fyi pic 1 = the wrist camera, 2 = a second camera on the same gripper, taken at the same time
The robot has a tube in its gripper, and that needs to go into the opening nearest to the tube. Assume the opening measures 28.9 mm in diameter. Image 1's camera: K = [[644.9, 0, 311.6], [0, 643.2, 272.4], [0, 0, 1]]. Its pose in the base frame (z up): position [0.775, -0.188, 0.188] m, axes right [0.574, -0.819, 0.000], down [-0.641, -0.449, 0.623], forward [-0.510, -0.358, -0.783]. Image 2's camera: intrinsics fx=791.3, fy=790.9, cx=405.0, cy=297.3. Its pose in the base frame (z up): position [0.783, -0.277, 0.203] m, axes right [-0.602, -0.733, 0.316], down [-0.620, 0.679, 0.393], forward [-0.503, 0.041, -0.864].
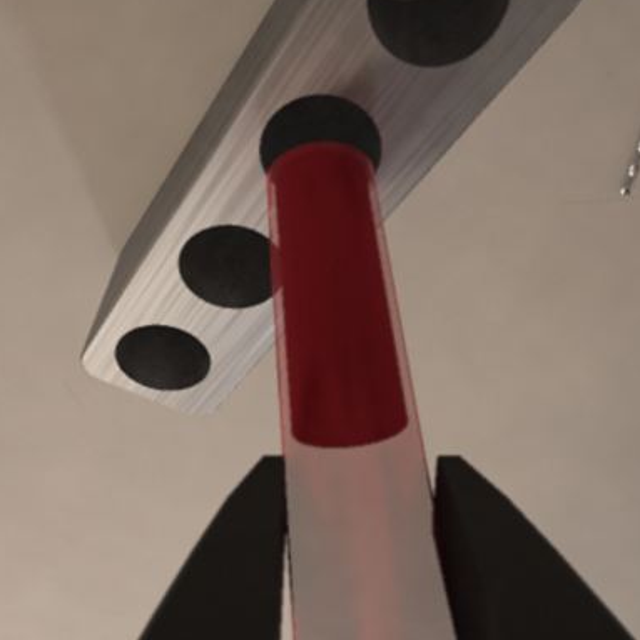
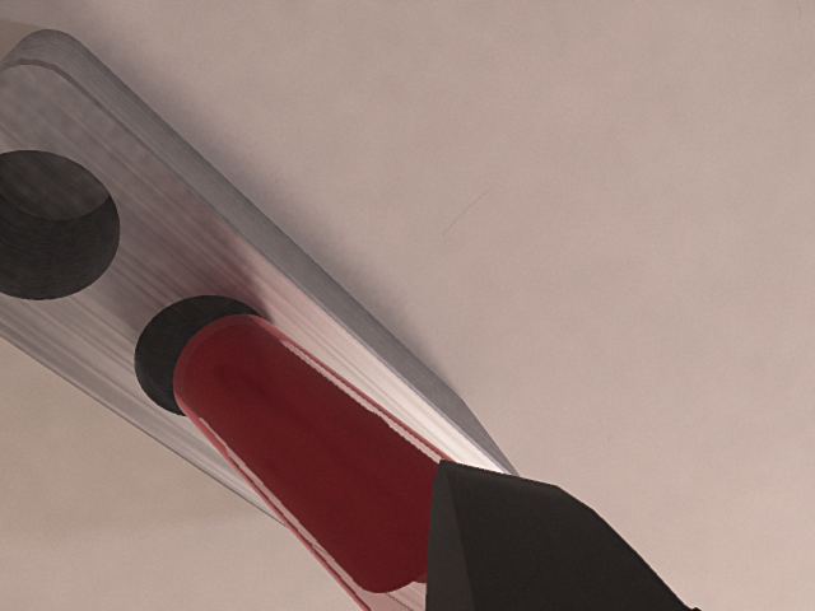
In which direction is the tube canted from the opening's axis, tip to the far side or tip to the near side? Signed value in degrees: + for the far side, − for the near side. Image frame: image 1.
-18

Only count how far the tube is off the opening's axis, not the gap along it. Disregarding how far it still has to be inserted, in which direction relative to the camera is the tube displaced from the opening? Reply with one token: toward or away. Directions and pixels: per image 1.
away

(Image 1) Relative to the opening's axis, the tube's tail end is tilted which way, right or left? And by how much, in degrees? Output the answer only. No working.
right, 4 deg

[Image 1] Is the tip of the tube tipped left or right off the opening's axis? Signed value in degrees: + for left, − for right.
+4
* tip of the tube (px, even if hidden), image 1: [319, 177]
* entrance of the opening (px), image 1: [320, 152]
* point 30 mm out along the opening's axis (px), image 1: [322, 224]
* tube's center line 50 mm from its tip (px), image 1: [343, 371]
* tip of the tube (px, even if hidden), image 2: [229, 369]
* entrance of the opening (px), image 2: [206, 358]
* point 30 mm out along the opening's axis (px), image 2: [223, 436]
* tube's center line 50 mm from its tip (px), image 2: [365, 492]
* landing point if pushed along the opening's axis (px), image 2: [227, 360]
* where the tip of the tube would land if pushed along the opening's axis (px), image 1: [319, 169]

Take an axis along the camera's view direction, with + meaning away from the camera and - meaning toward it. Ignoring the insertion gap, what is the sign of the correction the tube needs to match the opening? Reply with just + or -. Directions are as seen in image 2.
-

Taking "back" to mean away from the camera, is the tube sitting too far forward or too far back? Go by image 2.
too far back
